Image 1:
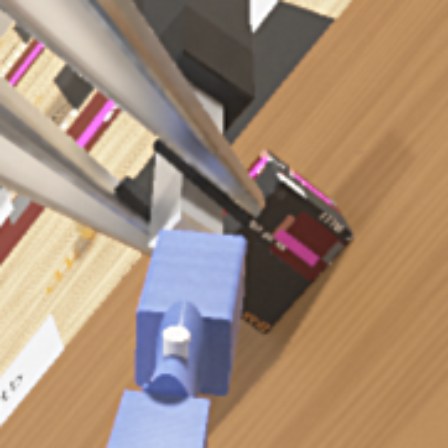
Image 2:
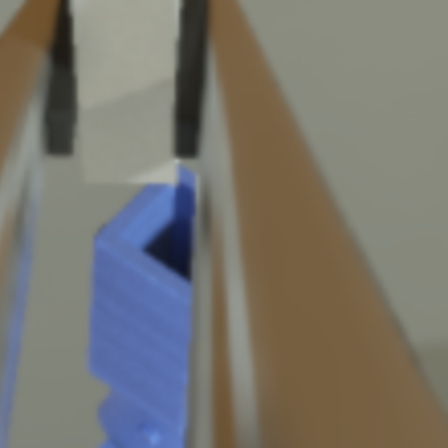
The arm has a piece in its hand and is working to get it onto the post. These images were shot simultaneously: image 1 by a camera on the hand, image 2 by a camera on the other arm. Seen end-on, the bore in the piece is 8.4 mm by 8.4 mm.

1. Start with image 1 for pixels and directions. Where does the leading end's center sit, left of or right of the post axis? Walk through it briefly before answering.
Leading end at (201, 268), post at (185, 244)
Gap along the axis ≈ 11.7 mm
Pushed straight on, it lands at (202, 223)
Its miss has a component of 16.3 px right
Scale that way ≈ 6.94 px/mm
Offset = 16.3 / 6.94 = 2.3 mm
So: right
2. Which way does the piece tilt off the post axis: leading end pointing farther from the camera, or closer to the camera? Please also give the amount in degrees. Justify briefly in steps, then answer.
If it were straight, the piece would be seen about 33° from end-on
It's seen about 34° from end-on
Its back end leans 34 - 33 = 1° farther from the camera, so its leading end points closer to the camera
So: closer, 1°
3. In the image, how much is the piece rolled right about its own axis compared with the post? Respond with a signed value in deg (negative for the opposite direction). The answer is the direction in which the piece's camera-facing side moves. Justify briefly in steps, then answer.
Across its leading end, its midline runs from (158, 264) to (244, 272)
Matched to the post, that would run from (166, 243) to (235, 293)
So it's rolled about 35° left
So: -35
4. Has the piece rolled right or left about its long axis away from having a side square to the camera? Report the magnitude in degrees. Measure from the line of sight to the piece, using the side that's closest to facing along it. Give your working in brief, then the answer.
Across its leading end, its midline runs from (158, 264) to (244, 272)
Square to the camera, that would run from (158, 259) to (243, 278)
So it's rolled about 8° left
So: left, 8°
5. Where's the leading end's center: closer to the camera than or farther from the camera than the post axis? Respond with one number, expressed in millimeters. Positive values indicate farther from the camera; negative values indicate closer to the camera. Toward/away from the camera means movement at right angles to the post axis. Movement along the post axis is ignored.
-3.6
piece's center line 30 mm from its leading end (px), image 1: (170, 407)
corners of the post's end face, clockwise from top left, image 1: (180, 217), (216, 241), (189, 269), (154, 247)
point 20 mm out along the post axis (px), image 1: (181, 325)
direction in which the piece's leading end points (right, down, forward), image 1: [0.18, -0.47, 0.87]
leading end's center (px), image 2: (184, 230)
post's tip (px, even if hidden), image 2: (133, 149)
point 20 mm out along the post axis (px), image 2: (138, 279)
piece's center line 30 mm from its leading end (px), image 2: (166, 424)
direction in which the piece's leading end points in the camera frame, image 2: [0.06, -0.76, -0.65]
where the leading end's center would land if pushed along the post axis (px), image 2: (183, 152)
